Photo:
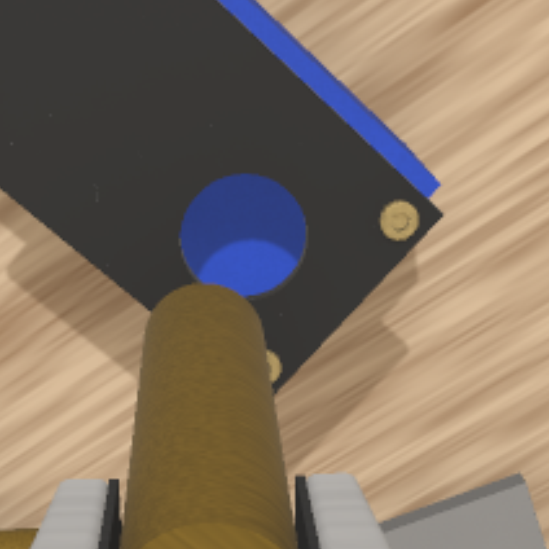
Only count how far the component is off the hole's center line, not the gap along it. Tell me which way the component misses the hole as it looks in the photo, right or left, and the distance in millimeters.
Left, 8 millimeters

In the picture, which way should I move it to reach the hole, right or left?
right

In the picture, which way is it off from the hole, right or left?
left

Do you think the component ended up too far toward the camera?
No

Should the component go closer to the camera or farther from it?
Closer

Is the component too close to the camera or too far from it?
Too far
